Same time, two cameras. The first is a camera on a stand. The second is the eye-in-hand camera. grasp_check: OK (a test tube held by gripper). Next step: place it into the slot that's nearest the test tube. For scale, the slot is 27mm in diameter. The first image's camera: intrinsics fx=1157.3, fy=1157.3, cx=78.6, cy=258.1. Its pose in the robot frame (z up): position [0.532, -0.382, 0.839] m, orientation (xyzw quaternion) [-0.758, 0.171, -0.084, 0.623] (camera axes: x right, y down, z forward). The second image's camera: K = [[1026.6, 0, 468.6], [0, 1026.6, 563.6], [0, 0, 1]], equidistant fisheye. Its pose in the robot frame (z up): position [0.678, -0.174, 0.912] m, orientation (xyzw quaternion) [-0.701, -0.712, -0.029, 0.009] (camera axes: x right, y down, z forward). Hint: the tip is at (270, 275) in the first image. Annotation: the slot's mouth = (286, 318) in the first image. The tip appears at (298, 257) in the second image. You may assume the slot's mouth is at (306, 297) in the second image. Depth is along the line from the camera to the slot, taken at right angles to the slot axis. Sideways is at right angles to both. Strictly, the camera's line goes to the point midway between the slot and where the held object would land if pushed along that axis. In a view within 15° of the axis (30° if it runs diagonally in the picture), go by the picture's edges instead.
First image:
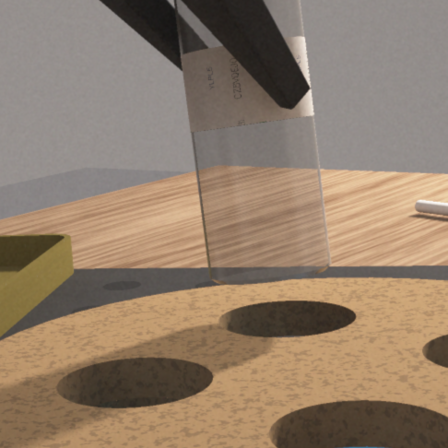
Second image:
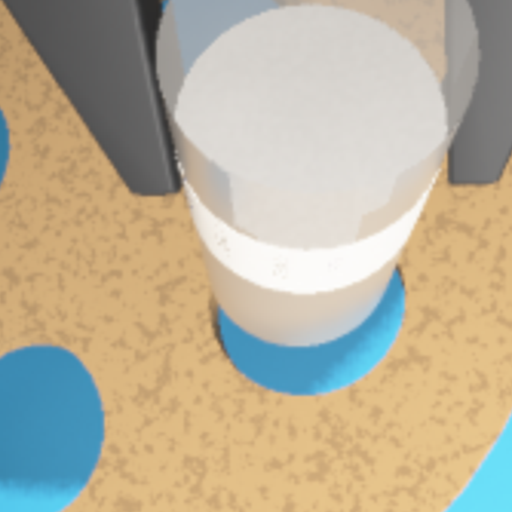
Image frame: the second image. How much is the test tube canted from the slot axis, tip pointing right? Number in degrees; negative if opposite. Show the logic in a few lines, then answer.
Tip at (298, 257)
50 mm back along its center line: (313, 95)
If it were straight, that would be at (234, 98)
The difference has a component of 74.1 px right
At about 12.44 px/mm, that's 74.1 / 12.44 = 6.0 mm
Its rear end leans asin(6.0 / 50) = 7° that way, so its tip points left
=> -7
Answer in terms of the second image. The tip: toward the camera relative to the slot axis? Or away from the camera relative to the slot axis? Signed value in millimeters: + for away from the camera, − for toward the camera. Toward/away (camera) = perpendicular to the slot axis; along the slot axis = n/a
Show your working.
The second image: tip at (298, 257), slot at (306, 297)
The first image: tip at (270, 275), slot at (286, 318)
Let g be the gap along the axis, d the offset away from the second image's camera, and s the offset to the right in the second image
s ≈ 1.2 mm
In the second image it looks 5.1 mm out along the axis: 0.25 g + 0.97 d - 0.02 s = 5.1
In the first image it looks 8.5 mm out along the axis: 0.96 g - 0.22 d + 0.15 s = 8.5
Solving: g = 9.3 mm, d = 2.9 mm
=> 2.9
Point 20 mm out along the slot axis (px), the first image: (281, 218)
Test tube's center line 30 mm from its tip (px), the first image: (251, 121)
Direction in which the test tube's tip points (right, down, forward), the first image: [0.14, 0.99, 0.09]
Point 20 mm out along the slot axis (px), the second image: (289, 259)
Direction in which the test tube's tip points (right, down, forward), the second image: [-0.18, -0.02, 0.98]
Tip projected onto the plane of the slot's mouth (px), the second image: (306, 275)
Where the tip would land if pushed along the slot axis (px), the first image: (272, 320)
